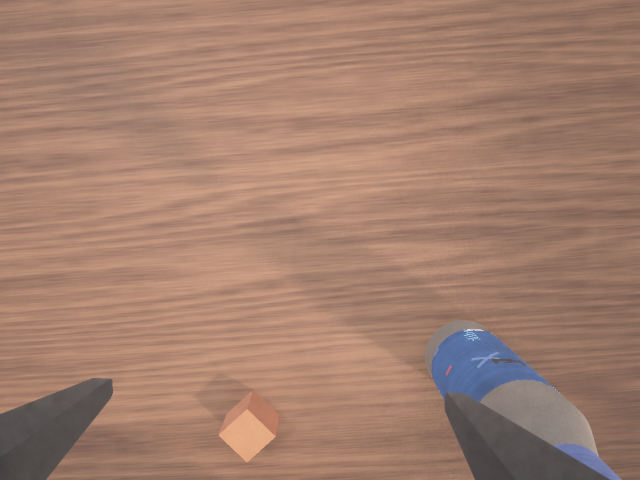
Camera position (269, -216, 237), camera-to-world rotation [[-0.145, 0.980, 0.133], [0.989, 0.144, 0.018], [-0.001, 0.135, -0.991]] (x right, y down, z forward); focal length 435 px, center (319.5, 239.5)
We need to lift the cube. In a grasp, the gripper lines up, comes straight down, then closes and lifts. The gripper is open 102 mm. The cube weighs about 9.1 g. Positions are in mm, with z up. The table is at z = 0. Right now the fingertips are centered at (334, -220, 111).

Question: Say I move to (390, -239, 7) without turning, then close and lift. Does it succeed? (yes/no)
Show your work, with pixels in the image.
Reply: Open fingertips: (157, 387) and (339, 395)
Their height above the table: 7 mm
Way in: clear.
The fingers overlap it by 14 mm from their tips.
They only catch its edge, so the first finger pushes it aside.
Answer: no

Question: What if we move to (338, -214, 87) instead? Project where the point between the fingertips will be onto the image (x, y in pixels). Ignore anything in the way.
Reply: (298, 371)

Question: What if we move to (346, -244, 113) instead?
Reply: (196, 418)

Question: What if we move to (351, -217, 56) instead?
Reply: (292, 368)
